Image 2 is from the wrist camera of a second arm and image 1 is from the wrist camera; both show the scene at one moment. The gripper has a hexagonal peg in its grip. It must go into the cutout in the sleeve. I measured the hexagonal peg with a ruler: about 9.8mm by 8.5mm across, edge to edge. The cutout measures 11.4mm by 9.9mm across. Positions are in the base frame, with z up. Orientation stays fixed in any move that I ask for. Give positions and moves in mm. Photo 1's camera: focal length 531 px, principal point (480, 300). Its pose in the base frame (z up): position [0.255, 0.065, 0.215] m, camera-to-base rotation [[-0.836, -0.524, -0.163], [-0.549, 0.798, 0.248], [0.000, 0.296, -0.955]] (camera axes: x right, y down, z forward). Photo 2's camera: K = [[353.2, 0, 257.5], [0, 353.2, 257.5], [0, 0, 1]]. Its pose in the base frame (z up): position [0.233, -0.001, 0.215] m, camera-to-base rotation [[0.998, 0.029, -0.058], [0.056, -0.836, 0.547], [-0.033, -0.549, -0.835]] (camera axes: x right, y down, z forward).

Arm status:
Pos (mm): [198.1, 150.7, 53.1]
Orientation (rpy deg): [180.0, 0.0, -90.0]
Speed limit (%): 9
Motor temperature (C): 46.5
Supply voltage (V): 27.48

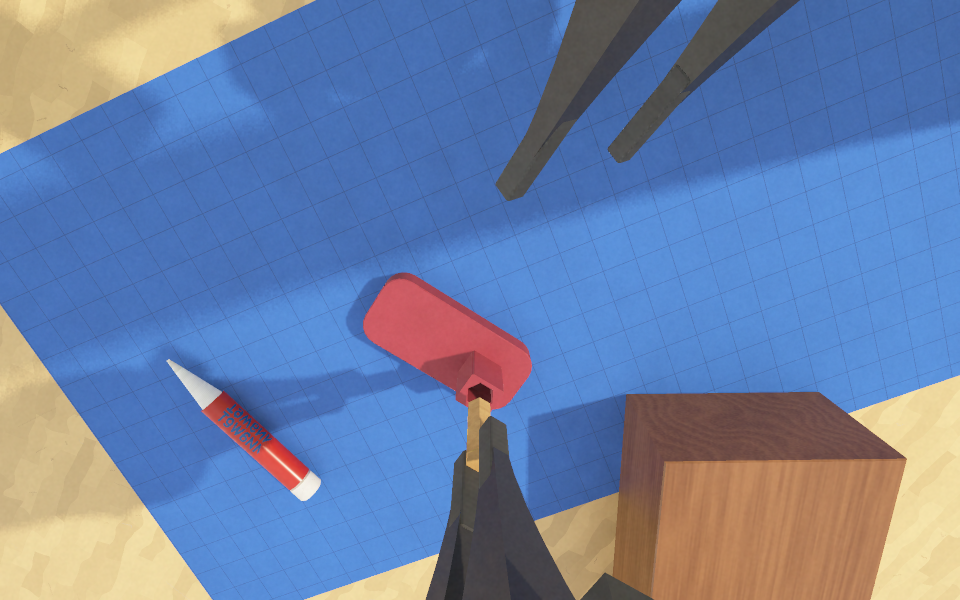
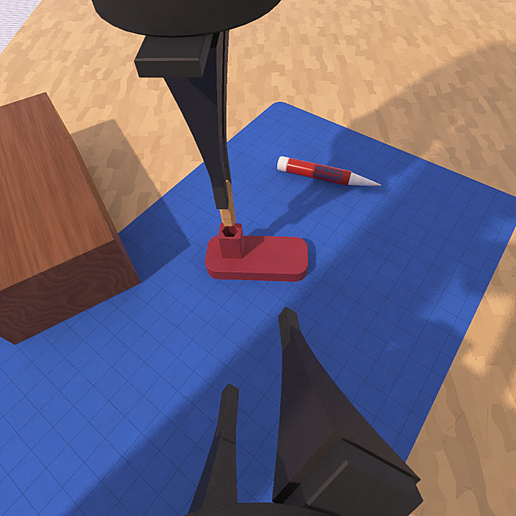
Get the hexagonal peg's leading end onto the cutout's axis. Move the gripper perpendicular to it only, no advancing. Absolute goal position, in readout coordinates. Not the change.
[197.8, 150.7, 53.1]
